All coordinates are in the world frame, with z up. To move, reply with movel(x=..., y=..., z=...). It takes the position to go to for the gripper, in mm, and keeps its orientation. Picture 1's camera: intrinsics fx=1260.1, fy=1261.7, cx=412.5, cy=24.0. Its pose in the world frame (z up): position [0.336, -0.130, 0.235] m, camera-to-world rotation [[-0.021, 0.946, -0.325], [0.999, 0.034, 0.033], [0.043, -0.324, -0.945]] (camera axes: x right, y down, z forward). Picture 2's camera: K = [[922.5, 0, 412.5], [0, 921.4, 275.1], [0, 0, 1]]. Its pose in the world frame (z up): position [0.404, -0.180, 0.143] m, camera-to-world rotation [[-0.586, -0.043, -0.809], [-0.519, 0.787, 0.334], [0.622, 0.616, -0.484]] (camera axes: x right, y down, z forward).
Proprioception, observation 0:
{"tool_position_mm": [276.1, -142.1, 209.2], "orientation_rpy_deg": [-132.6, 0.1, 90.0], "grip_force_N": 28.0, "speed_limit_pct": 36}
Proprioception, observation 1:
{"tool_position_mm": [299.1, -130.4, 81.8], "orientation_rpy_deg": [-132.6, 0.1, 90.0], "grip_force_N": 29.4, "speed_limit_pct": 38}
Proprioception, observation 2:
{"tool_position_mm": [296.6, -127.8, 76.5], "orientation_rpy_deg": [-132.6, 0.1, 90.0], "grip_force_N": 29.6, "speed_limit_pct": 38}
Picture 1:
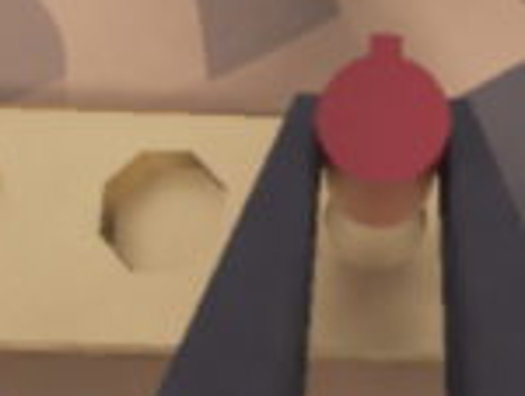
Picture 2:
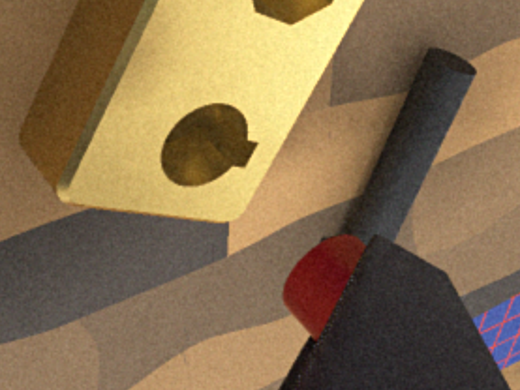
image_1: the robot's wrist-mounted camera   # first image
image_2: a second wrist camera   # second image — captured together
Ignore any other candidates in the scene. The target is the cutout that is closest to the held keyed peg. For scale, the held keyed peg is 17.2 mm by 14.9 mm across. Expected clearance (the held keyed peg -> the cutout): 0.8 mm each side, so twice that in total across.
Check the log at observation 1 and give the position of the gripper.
[299.1, -130.4, 81.8]
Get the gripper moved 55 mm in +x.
movel(x=351.6, y=-127.8, z=76.5)
